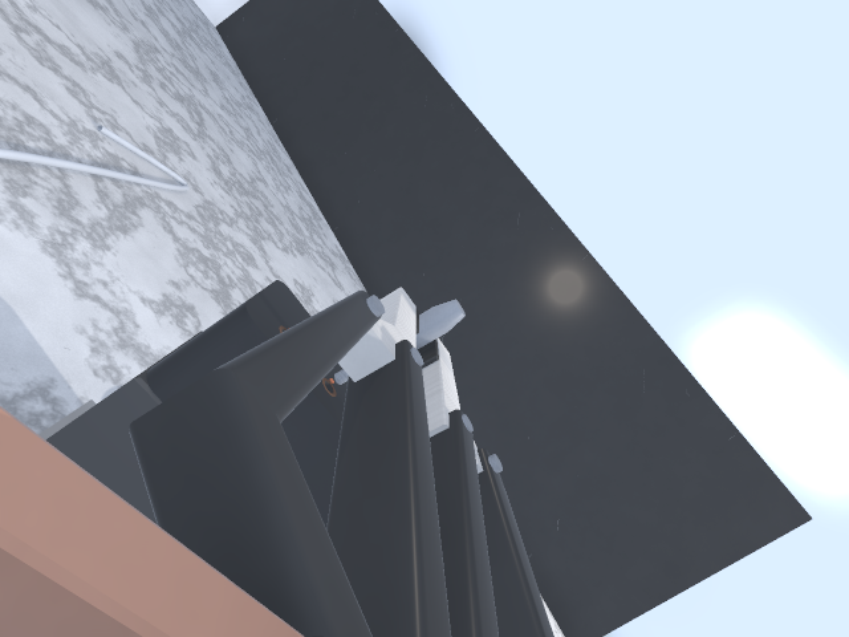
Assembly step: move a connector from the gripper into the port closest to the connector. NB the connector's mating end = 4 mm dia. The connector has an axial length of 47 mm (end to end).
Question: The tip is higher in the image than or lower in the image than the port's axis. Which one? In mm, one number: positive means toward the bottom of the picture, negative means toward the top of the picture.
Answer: -1
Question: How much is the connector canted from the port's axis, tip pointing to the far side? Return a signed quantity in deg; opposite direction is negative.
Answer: 7
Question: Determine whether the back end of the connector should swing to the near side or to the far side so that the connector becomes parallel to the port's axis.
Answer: far side
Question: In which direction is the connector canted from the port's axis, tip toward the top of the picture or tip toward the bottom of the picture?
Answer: up
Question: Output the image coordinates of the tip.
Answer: (336, 380)
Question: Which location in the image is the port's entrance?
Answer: (329, 387)
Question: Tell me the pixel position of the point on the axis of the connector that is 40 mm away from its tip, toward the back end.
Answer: (441, 318)
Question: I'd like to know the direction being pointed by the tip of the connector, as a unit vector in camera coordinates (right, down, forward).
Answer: [-0.84, 0.50, 0.22]
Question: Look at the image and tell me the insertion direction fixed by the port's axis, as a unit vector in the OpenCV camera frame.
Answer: [-0.83, 0.55, 0.09]
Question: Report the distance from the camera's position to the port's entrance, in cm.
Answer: 14.8 cm
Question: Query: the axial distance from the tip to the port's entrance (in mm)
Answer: 3 mm
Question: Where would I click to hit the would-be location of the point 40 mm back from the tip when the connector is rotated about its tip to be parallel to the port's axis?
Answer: (439, 311)
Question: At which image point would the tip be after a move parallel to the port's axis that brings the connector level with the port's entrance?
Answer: (328, 385)
